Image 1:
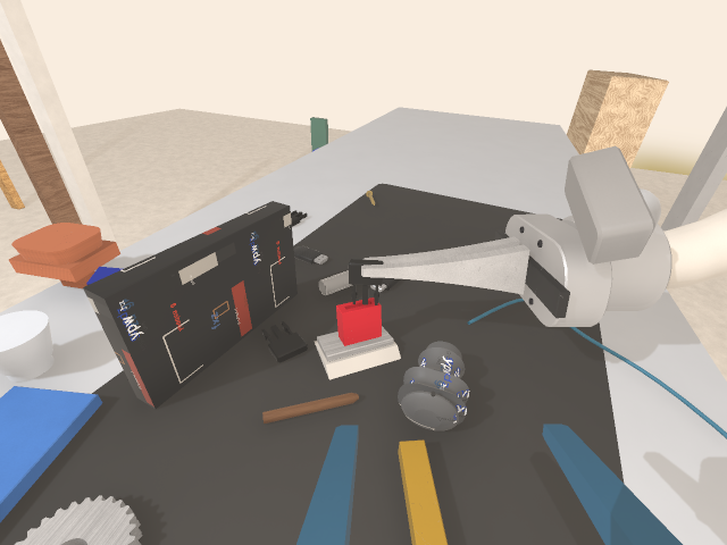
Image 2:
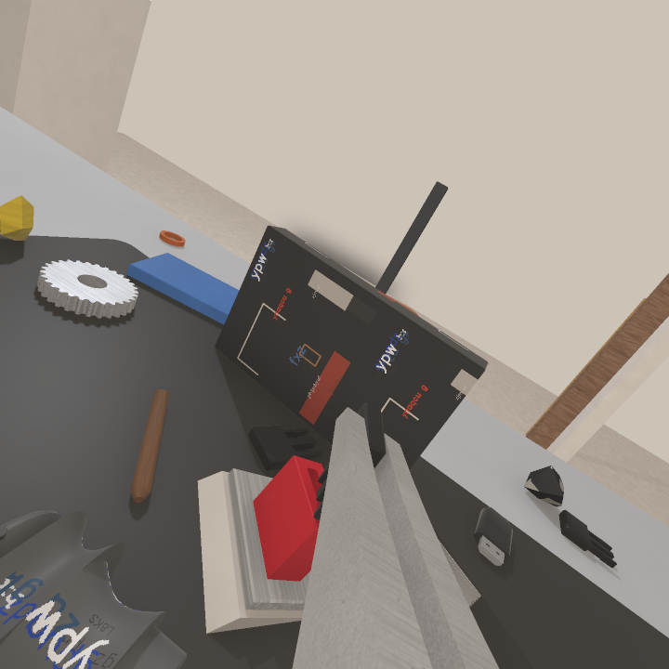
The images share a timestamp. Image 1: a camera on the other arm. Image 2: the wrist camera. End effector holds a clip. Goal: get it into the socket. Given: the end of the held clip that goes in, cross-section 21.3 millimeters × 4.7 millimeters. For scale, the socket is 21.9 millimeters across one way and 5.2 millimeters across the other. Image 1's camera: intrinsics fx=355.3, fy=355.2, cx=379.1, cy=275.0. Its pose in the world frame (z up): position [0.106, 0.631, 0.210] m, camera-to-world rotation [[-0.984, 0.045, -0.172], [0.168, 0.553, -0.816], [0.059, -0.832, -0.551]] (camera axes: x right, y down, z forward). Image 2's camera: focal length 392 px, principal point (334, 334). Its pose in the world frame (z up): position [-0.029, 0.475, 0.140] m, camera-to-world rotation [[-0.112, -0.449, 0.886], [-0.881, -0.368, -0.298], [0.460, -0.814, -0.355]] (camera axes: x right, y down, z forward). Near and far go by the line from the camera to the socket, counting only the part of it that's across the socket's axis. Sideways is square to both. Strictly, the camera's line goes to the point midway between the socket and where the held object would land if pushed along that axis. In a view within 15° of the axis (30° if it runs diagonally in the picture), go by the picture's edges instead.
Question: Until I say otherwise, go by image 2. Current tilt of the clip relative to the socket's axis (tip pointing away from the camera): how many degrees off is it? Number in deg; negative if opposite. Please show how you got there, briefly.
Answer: If it were straight, the clip would be seen about 58° from end-on
It's seen about 51° from end-on
Its rear end leans 58 - 51 = 7° closer to the camera, so its tip points farther from the camera
=> +7
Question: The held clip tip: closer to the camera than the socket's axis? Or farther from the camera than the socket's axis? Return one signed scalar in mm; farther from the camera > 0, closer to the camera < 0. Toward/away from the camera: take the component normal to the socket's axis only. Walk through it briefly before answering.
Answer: Image 2: tip at (321, 499), socket at (319, 491)
Image 1: tip at (365, 303), socket at (358, 305)
Let g be the gap along the axis, d the offset away from image 2's camera, and s the offset to the right in image 2
s ≈ 2.3 mm
In image 2 it looks -1.3 mm out along the axis: 0.85 g + 0.53 d = -1.3
In image 1 it looks 5.4 mm across the axis (right is positive): -0.86 d + 0.52 s = 5.4
Solving: g = 1.5 mm, d = -4.9 mm
=> -4.9
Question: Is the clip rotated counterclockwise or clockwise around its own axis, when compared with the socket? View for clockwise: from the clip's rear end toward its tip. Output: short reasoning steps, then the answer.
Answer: Across its tip, its midline runs from (315, 496) to (327, 502)
Matched to the socket, that would run from (316, 498) to (326, 499)
So it's rolled about 25° clockwise
=> Clockwise
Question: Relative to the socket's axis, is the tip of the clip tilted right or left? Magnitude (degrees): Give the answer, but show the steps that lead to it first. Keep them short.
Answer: Tip at (321, 499)
30 mm back along its center line: (364, 439)
If it were straight, that would be at (375, 443)
The difference has a component of 9.9 px left
At about 3.04 px/mm, that's 9.9 / 3.04 = 3.3 mm
Its rear end leans asin(3.3 / 30) = 6° that way, so its tip points right
=> Right, 6 degrees
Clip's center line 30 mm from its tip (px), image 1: (366, 270)
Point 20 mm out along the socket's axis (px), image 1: (357, 281)
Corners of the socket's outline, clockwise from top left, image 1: (344, 306), (370, 300), (372, 303), (346, 309)
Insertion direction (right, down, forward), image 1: [0.03, 0.92, 0.39]
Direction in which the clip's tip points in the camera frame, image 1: [-0.04, 0.85, 0.52]
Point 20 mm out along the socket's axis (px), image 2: (353, 456)
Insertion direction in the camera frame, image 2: [-0.62, 0.75, 0.24]
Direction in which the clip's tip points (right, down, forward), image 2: [-0.49, 0.81, 0.33]
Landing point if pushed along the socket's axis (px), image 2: (319, 502)
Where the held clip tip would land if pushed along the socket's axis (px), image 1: (365, 305)
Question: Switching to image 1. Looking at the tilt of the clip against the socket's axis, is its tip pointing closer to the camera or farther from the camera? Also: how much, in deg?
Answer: Farther, 9 degrees
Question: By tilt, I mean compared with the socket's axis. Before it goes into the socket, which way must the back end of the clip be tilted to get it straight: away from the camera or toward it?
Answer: The back end must be tilted 9° away from the camera.
